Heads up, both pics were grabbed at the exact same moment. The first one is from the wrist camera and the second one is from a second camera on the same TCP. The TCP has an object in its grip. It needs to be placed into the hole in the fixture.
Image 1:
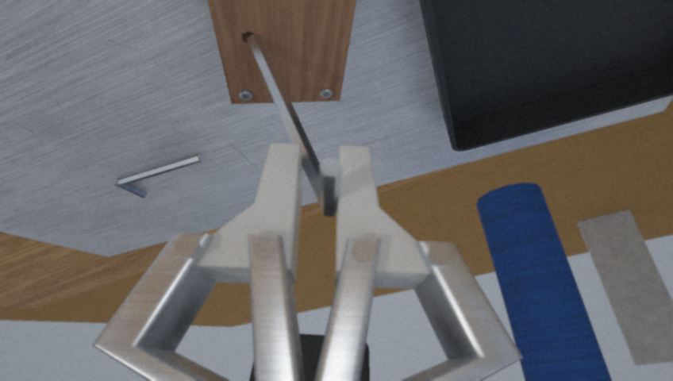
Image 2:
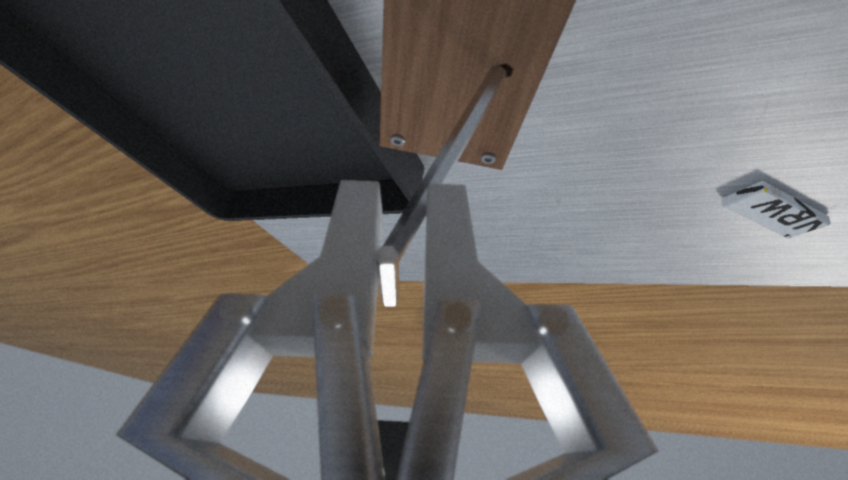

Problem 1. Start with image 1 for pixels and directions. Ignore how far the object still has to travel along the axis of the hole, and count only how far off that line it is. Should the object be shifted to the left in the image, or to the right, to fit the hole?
It should be shifted to the left.

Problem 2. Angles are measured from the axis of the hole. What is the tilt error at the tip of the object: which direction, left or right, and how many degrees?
Left, 17°

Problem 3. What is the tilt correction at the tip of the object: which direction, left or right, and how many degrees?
Right, 17°

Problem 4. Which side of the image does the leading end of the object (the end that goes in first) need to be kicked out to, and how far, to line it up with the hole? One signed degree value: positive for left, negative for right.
-17°
